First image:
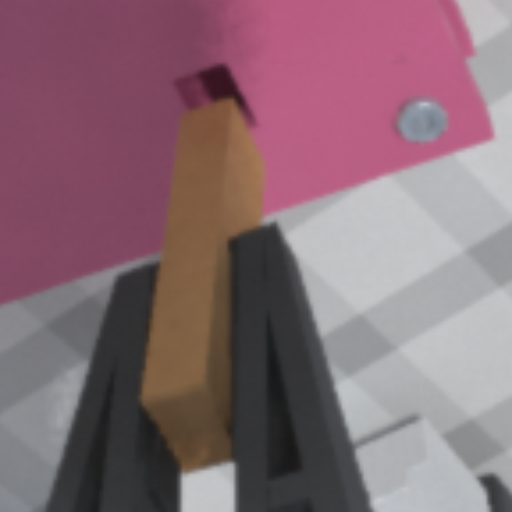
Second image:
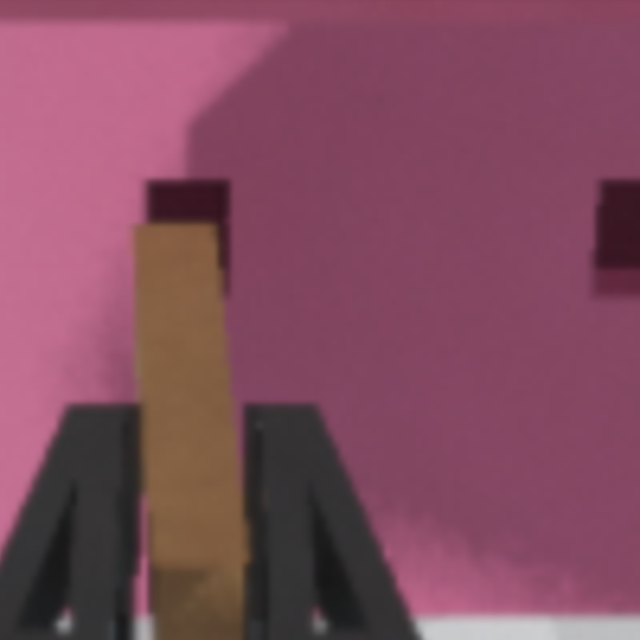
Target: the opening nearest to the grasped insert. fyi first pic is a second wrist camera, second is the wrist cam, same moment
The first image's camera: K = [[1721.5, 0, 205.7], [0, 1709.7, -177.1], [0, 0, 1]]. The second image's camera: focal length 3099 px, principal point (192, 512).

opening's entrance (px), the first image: (215, 103)
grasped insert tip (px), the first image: (223, 136)
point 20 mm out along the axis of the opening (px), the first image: (217, 249)
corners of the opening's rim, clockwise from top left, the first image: (171, 80), (225, 61), (259, 126), (206, 144)
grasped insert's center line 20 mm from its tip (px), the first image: (209, 282)
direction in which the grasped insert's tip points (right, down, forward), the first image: [0.07, -0.42, 0.90]
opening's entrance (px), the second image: (186, 237)
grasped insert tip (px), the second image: (173, 277)
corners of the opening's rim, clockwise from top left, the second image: (143, 178), (229, 178), (229, 296), (144, 296)
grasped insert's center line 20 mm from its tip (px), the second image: (187, 454)
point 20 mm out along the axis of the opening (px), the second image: (186, 385)
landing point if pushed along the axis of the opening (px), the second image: (173, 239)
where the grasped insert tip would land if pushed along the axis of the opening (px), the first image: (223, 100)
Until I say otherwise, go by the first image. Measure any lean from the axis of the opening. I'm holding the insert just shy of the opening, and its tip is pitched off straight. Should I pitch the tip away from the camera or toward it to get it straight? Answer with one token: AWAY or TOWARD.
TOWARD
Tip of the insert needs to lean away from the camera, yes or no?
No
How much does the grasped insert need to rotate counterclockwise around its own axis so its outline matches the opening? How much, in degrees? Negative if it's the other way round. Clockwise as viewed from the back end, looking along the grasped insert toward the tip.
0
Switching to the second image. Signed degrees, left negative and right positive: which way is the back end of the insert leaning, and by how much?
+3°
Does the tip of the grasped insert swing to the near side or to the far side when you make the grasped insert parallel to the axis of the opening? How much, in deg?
far side, 4 degrees
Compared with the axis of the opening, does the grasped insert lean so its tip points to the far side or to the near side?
near side
